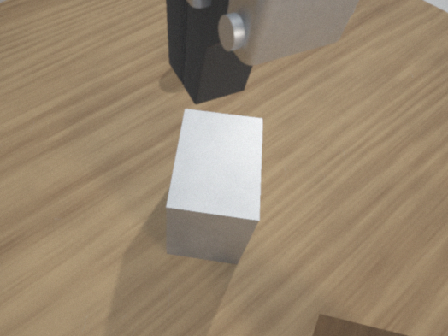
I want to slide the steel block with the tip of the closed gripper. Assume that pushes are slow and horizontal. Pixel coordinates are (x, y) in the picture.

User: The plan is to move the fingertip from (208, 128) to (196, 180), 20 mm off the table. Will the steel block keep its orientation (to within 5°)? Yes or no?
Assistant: No
